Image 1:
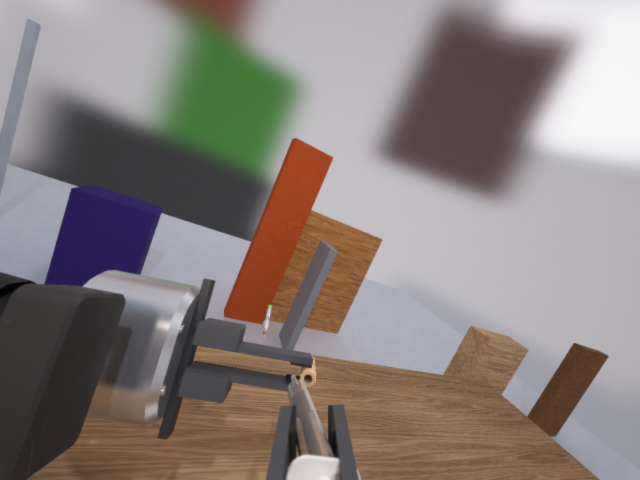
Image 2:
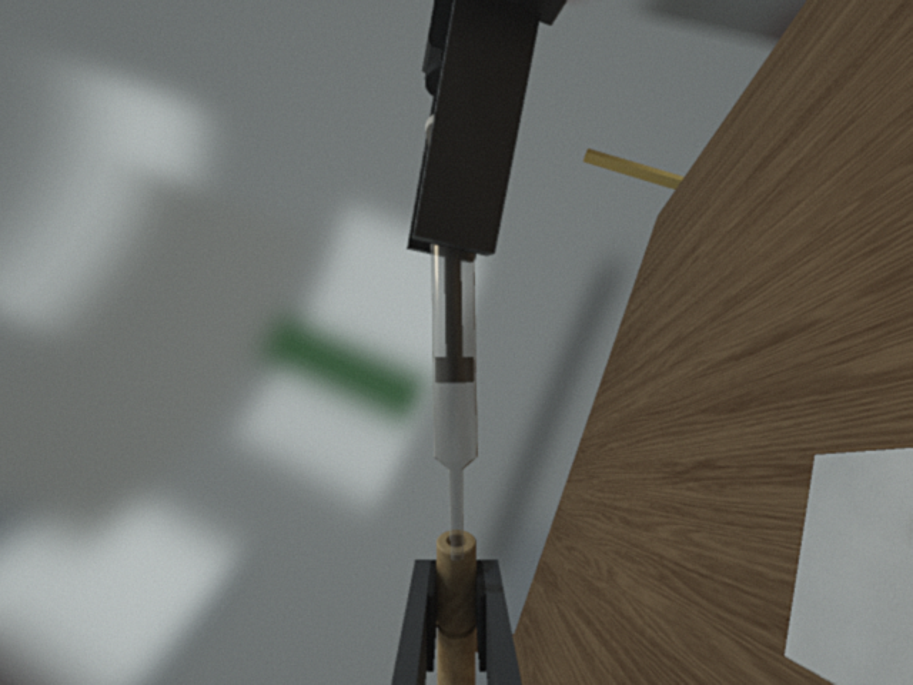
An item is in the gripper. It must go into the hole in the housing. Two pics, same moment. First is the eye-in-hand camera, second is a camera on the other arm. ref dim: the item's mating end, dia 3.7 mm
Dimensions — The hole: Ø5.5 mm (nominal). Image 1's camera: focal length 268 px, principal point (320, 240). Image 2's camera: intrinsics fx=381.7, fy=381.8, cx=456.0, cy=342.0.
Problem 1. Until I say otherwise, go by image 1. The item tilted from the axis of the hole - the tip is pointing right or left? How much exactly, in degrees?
8° left

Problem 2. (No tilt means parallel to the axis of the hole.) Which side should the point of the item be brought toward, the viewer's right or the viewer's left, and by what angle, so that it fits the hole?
The viewer's right, 8°

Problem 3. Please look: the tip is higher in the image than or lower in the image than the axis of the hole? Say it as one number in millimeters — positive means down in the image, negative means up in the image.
-1.6

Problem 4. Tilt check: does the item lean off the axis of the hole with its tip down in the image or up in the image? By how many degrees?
1° up
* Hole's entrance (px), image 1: (308, 378)
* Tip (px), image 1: (293, 377)
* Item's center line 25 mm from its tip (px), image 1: (297, 390)
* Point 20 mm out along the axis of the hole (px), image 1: (307, 389)
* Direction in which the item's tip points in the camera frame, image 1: [-0.18, 0.21, 0.96]
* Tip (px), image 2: (457, 557)
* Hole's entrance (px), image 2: (456, 540)
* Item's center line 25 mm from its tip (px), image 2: (455, 450)
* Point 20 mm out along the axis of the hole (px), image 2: (456, 466)
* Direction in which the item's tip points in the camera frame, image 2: [0.01, 1.00, -0.03]
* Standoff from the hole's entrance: 1.9 mm
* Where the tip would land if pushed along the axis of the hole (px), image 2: (457, 565)
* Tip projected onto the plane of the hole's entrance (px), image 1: (293, 376)

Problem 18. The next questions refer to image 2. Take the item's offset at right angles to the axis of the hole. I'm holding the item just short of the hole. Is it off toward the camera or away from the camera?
It's off toward the camera.
